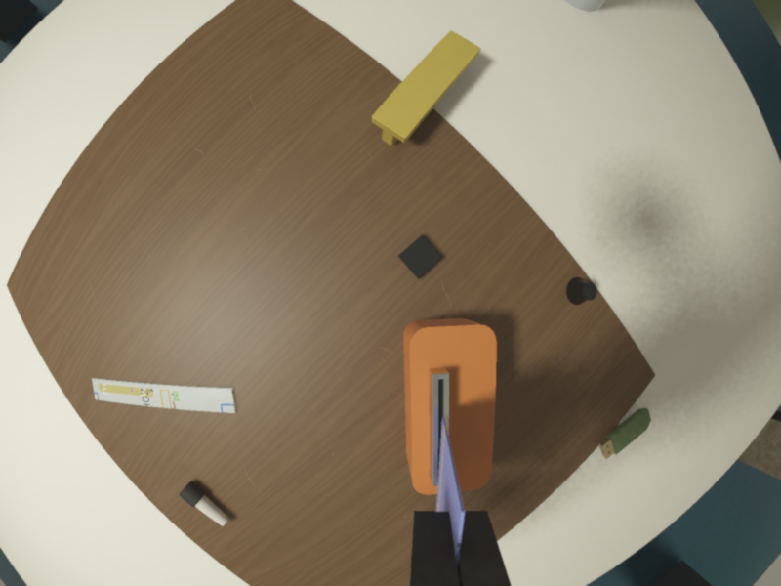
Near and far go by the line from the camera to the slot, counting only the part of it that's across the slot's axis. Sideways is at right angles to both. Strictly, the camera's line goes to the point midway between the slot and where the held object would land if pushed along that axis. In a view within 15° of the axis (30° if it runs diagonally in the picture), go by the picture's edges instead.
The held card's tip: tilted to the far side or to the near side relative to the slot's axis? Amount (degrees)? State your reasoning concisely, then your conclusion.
Tip at x=440, y=467
30 mm back along its center line: x=443, y=496
If it were straight, that would be at x=452, y=500
The difference has a component of 6.4 px to the near side
At about 1.86 px/mm, that's 6.4 / 1.86 = 3.4 mm
Its rear end leans asin(3.4 / 30) = 7° that way, so its tip points to the far side
So: far side, 7°
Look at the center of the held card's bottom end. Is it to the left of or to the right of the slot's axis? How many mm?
left, 6.6 mm
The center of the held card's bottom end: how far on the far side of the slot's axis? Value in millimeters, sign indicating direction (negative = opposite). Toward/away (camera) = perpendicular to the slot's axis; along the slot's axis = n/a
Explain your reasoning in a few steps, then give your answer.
Tip at x=440, y=467, slot at x=440, y=433
Gap along the axis ≈ 3.3 mm
Pushed straight in, it lands at x=438, y=464
Its miss has a component of 27.9 px to the far side
Scale that way ≈ 1.75 px/mm
Offset = 27.9 / 1.75 = 15.9 mm
So: 15.9
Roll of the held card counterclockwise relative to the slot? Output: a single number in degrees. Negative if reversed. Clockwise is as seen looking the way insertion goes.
-3
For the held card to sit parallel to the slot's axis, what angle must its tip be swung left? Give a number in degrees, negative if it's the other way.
5
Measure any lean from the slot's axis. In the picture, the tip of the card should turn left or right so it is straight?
left
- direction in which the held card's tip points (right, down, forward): [0.08, 0.06, 0.99]
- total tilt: 8°
